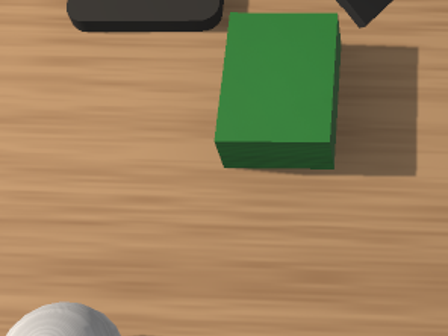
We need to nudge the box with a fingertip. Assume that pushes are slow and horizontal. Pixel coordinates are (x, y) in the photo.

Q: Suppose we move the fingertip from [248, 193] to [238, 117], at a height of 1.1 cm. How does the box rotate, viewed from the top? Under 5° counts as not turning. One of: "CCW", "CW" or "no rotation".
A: CW
